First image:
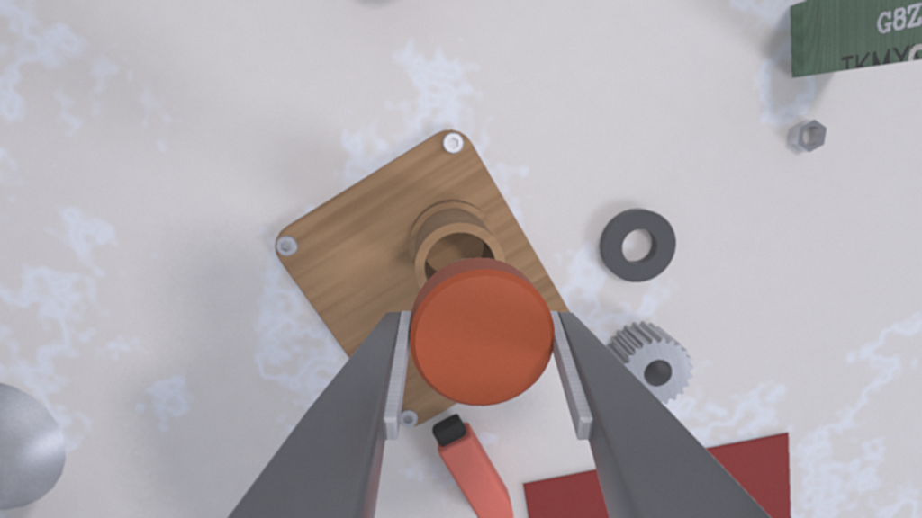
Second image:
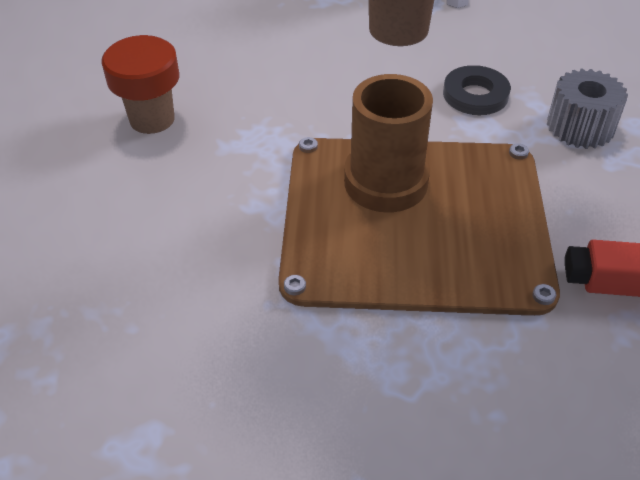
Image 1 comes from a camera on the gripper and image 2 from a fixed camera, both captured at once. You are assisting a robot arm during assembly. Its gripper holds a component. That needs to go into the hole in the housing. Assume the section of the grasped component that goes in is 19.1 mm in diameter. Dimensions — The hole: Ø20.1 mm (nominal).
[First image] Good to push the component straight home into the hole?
Yes. It's lined up and straight, so slide it straight in.
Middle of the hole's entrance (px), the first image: (460, 267)
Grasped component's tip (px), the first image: (468, 294)
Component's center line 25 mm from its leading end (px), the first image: (480, 332)
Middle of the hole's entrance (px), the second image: (392, 98)
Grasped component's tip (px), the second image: (398, 29)
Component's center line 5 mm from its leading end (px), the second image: (400, 13)
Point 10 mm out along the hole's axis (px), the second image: (394, 71)
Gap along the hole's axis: 25.1 mm
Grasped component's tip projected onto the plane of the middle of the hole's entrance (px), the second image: (393, 98)
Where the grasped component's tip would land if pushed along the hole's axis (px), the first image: (460, 268)
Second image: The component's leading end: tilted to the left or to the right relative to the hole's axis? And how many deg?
0 deg
